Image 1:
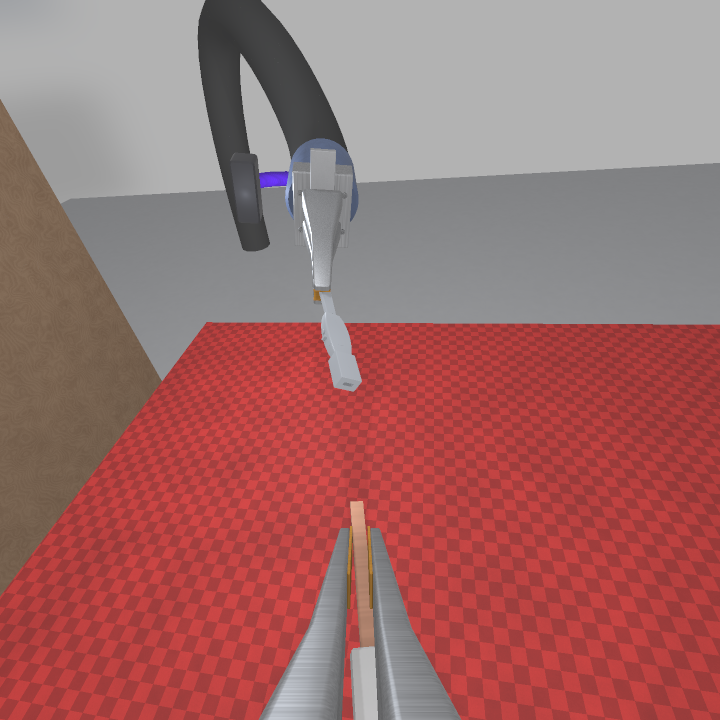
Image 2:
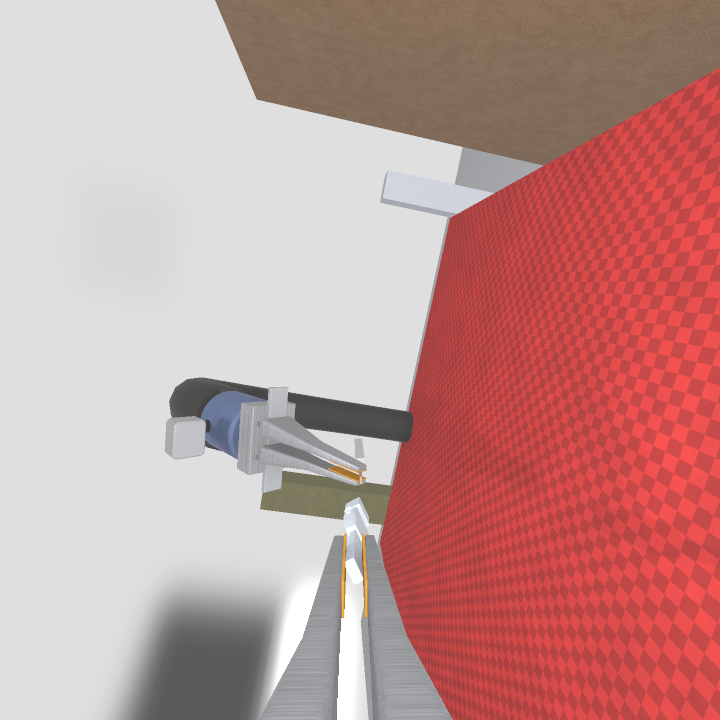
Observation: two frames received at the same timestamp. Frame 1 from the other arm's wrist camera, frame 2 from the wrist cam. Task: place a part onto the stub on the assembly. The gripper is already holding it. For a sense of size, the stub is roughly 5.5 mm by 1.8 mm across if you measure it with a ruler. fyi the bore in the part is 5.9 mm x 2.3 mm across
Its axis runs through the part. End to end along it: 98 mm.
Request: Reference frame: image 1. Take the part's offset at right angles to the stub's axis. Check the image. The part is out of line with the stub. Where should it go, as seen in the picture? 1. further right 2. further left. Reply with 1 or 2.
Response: 2

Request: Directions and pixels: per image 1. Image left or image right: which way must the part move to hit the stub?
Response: Image left

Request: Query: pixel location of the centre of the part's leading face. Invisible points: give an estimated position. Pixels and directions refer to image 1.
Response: (348, 384)

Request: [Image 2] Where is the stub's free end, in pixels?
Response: (360, 480)

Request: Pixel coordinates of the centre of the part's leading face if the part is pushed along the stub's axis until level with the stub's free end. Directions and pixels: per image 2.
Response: (356, 480)

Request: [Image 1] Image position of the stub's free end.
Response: (356, 502)

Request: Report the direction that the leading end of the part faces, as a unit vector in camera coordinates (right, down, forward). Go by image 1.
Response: [0.21, 0.71, -0.67]

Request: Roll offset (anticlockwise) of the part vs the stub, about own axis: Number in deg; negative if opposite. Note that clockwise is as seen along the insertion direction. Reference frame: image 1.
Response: 25.8

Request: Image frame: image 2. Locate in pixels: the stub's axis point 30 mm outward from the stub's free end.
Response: (361, 492)

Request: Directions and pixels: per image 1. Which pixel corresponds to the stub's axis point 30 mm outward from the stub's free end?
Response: (351, 442)

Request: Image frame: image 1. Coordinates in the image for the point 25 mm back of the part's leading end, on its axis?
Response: (339, 352)

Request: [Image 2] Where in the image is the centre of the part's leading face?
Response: (357, 510)

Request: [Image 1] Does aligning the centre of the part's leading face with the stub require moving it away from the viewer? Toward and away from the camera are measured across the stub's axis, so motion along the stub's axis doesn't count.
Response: yes

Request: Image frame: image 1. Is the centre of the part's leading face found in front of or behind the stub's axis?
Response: in front

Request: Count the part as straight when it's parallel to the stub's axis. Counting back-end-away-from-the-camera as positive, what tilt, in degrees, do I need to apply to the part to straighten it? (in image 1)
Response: 2.1 degrees

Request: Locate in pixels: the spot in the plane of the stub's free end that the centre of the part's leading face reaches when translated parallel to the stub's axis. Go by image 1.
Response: (357, 498)

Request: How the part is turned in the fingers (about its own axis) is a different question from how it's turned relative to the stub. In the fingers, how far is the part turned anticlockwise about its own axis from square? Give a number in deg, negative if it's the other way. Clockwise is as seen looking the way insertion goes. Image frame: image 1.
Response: 25.7

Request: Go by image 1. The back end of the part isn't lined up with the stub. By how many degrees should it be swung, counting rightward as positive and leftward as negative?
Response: +7.1°

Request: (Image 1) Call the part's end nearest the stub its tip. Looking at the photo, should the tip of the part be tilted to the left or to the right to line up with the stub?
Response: To the left.

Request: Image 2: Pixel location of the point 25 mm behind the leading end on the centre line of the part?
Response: (356, 520)

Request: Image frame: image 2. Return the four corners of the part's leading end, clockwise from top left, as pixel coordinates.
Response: (345, 503), (359, 496), (369, 517), (355, 524)

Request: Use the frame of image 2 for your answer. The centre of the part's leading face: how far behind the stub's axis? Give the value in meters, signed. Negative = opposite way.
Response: 0.000
